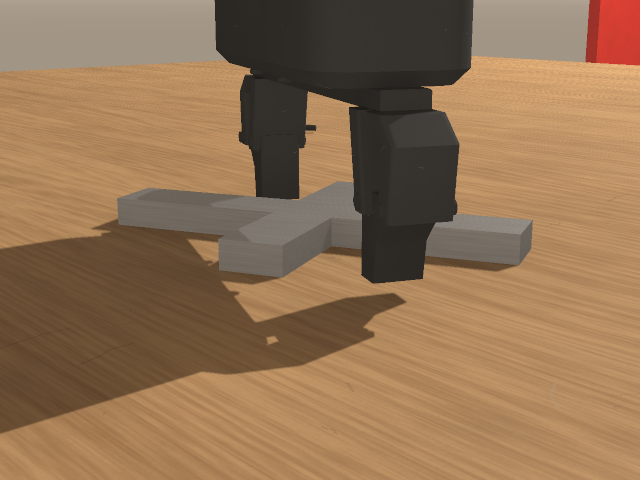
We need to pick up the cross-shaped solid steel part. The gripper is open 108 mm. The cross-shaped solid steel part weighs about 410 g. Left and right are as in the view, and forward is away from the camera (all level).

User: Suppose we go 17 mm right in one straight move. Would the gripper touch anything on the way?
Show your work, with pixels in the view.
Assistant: Path of the gripper's tip: [325, 230] to [375, 230]
Height above the table: 6 mm to 6 mm
After 10 mm, a finger hits the cross-shaped solid steel part at [325, 187].
Answer: Yes.
